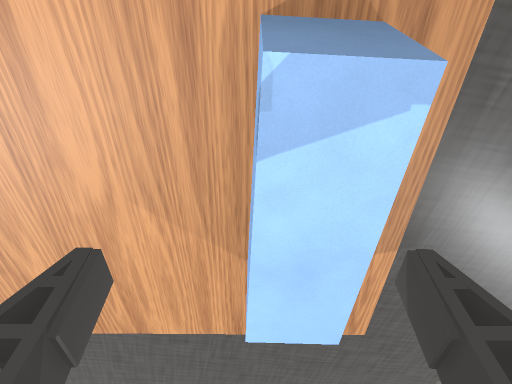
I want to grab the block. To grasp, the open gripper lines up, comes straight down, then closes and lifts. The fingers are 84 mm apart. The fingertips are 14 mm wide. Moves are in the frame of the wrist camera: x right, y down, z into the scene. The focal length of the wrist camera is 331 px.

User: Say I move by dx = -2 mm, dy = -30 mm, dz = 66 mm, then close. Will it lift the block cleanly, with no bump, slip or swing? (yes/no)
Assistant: no

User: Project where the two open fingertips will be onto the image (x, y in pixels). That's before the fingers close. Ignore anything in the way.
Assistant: [164, 172] and [336, 173]

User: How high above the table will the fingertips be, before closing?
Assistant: 25 mm
